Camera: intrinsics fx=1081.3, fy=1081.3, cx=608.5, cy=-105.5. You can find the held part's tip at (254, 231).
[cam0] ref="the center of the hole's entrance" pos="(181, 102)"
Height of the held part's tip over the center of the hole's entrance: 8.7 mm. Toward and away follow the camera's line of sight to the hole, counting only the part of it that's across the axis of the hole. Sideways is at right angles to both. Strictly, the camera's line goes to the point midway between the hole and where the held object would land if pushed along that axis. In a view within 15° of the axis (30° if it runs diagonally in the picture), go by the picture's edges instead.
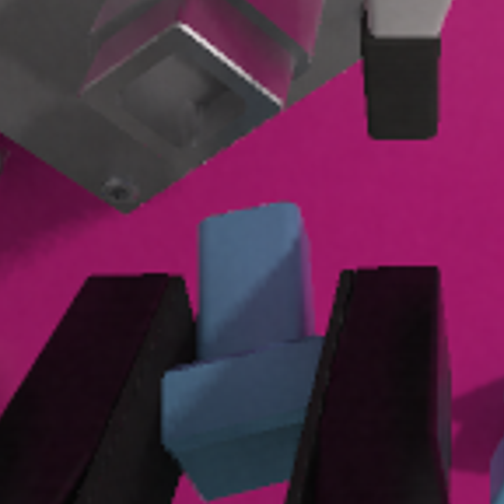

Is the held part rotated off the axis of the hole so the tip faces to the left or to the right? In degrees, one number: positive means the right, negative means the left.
-14
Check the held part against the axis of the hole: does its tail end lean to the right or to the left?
right
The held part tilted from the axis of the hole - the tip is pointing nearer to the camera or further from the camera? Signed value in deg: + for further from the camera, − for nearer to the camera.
-8
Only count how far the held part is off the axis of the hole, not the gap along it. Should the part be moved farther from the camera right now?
No
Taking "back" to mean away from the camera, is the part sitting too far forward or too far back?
too far back
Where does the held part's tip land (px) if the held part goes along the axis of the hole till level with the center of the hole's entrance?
(267, 181)
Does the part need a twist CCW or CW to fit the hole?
It needs a 36° twist CCW.
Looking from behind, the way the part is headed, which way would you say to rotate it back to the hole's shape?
Counterclockwise.
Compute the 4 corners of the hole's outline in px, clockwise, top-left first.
(108, 98), (179, 48), (254, 107), (184, 153)
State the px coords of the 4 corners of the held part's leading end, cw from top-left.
(198, 218), (292, 198), (306, 243), (218, 262)
